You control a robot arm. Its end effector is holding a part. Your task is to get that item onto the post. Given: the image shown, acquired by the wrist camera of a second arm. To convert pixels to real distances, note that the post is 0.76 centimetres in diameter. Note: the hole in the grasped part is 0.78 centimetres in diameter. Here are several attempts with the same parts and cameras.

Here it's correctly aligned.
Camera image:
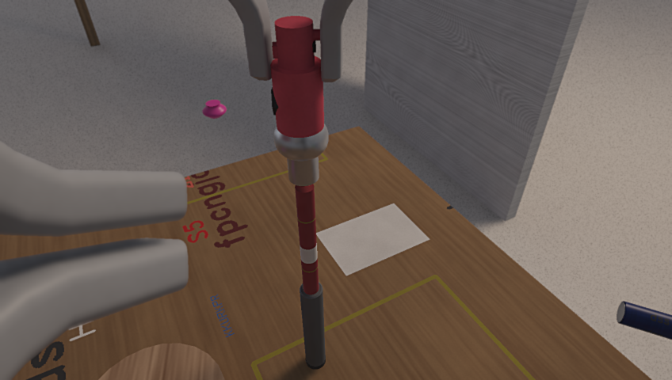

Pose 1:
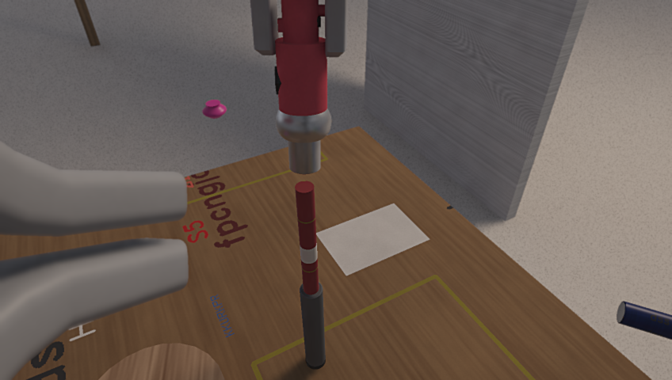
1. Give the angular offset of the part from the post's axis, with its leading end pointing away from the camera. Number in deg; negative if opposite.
-10
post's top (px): (304,186)

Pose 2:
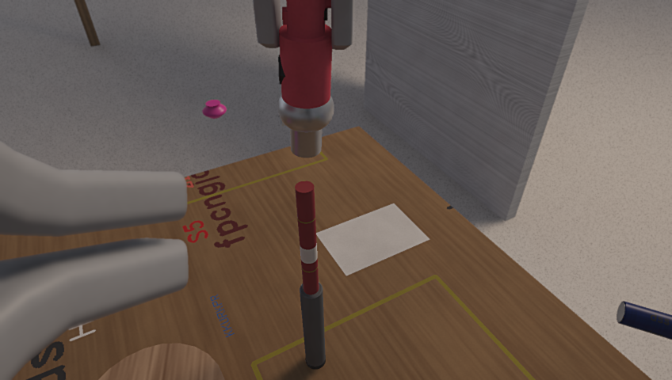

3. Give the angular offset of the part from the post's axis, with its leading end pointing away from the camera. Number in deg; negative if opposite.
+4
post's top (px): (304,186)

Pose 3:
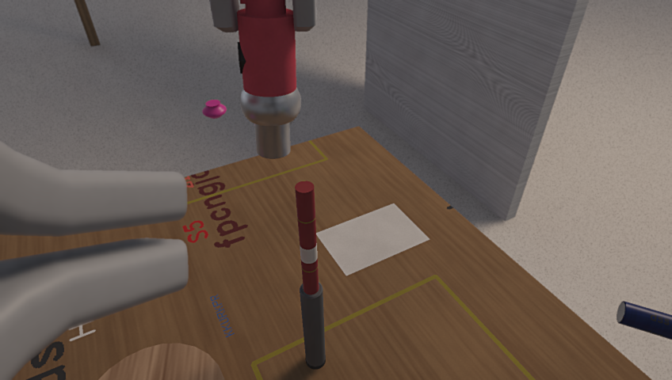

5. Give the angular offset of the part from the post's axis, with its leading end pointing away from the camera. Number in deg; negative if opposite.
-5
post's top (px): (304,186)
